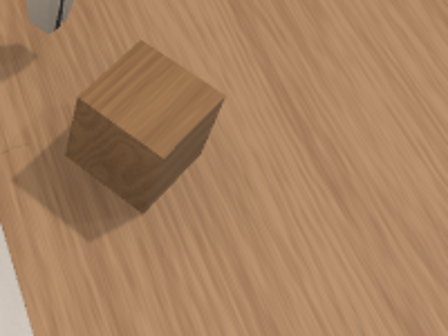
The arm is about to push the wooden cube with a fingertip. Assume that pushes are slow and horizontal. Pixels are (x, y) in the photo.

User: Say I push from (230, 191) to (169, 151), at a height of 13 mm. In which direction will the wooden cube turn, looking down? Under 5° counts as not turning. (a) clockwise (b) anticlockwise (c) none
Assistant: c
